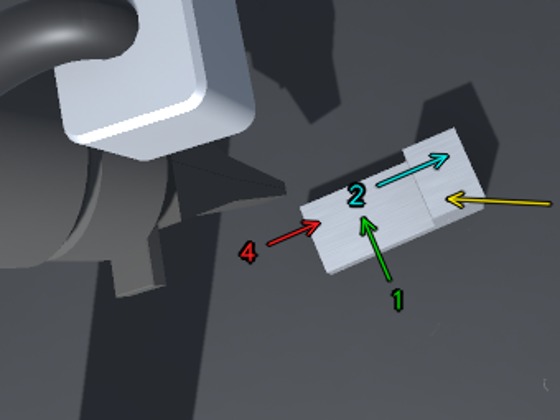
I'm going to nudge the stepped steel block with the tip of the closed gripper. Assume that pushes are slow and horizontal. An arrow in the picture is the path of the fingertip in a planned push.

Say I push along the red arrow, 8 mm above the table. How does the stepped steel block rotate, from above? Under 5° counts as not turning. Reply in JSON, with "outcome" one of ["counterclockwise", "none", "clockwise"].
{"outcome": "none"}
